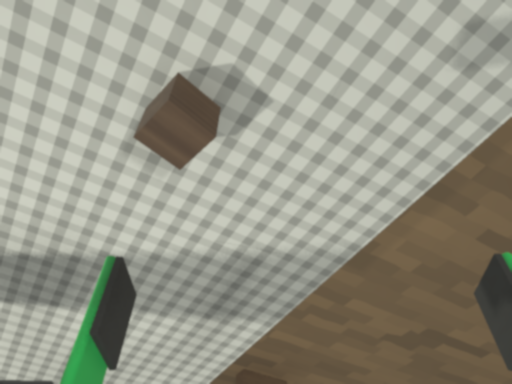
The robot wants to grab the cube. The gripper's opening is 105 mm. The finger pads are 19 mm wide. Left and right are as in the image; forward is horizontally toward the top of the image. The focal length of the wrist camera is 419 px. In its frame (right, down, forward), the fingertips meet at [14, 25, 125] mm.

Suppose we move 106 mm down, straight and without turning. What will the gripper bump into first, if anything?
The cube

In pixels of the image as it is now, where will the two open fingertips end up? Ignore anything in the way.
[182, 103] and [396, 98]

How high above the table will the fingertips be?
15 mm
